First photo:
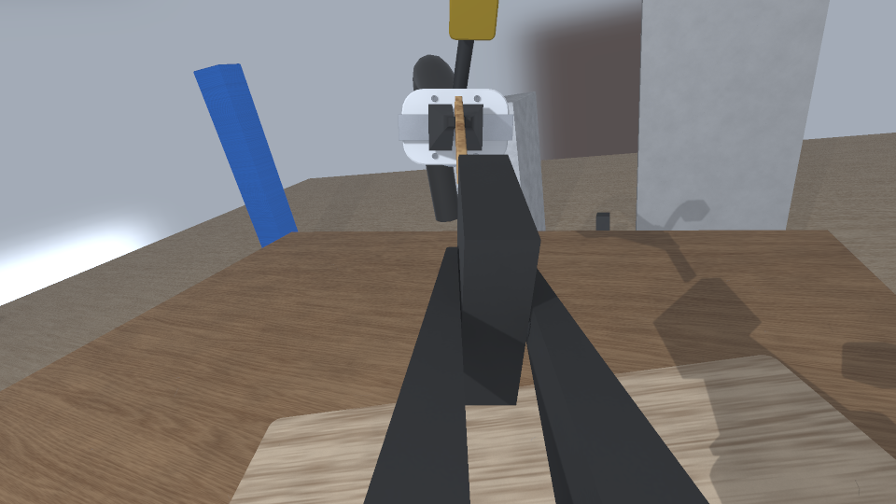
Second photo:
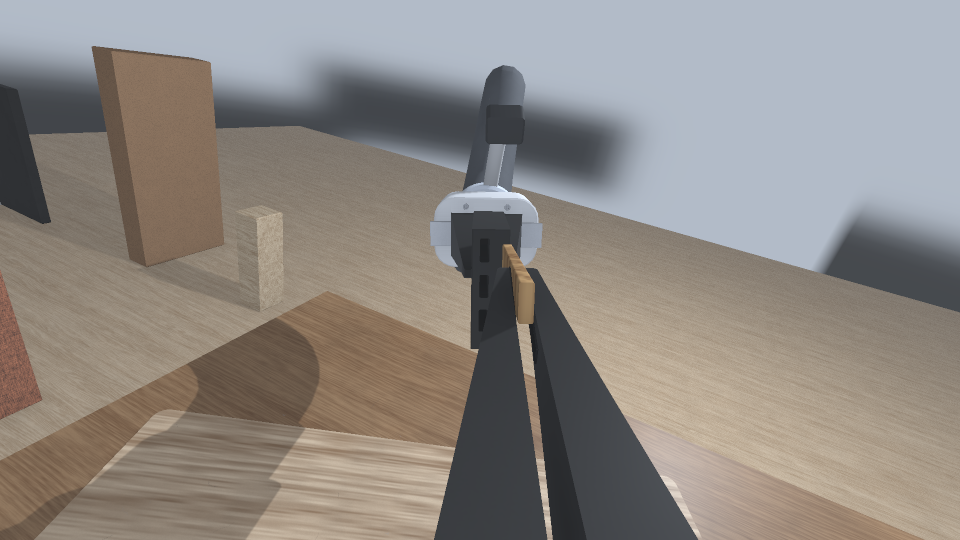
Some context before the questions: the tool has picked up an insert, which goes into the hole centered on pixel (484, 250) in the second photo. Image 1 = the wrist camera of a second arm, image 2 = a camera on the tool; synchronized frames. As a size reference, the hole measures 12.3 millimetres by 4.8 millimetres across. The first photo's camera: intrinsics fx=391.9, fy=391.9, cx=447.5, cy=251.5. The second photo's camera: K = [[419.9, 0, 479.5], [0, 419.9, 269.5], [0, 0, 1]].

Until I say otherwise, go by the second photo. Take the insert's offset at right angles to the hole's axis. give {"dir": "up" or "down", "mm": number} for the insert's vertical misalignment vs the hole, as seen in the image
{"dir": "down", "mm": 0.7}

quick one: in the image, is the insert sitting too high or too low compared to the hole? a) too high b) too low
b

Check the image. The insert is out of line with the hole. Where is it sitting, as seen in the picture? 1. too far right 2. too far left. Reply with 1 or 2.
1

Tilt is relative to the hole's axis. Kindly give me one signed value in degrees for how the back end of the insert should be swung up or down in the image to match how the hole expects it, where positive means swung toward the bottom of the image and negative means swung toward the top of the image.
+5°

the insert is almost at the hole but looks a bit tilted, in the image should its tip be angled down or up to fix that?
its tip should be angled up.

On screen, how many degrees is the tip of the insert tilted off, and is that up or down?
5°, down
